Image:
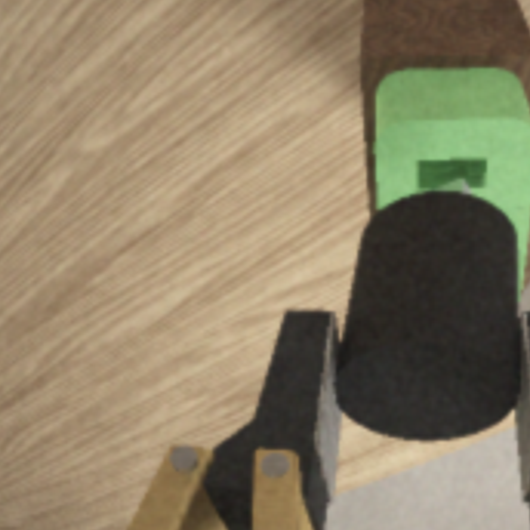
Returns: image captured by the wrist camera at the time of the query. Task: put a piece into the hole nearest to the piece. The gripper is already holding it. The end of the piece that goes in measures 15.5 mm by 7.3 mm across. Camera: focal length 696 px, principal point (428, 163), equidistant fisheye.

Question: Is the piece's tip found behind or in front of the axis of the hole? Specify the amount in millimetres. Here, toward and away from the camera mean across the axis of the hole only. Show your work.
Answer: Tip at (442, 198), hole at (451, 174)
Gap along the axis ≈ 8.4 mm
Pushed straight in, it lands at (440, 177)
Its miss has a component of 1.8 px away from the viewer
Scale that way ≈ 3.1 px/mm
Offset = 1.8 / 3.1 = 0.6 mm
=> 0.6 mm behind
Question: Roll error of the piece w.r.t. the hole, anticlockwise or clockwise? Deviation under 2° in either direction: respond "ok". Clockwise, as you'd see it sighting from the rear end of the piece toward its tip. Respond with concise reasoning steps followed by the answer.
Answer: Across its tip, its midline runs from (416, 207) to (468, 188)
Matched to the hole, that would run from (412, 196) to (472, 199)
So it's rolled about 28° anticlockwise
=> Anticlockwise
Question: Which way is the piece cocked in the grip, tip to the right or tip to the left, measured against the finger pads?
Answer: Right
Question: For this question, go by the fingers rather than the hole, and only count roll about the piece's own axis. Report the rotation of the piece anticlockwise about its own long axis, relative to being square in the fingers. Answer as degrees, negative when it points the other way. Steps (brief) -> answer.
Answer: Across its tip, its midline runs from (416, 207) to (468, 188)
Square in the fingers, that would run from (412, 196) to (472, 199)
So it's rolled about 28° anticlockwise
=> 28
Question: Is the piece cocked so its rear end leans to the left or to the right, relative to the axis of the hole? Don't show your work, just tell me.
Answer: Left
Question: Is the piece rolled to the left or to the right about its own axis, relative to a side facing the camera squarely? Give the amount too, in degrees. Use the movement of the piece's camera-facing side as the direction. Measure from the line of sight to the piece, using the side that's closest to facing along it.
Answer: 31° left
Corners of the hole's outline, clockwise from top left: (417, 160), (486, 158), (485, 187), (417, 189)
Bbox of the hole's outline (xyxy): [417, 158, 486, 189]
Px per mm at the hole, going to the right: 3.9
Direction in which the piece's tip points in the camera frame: [0.07, -0.59, 0.81]
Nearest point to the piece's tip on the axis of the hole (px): (454, 194)
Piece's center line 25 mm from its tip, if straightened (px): (449, 269)
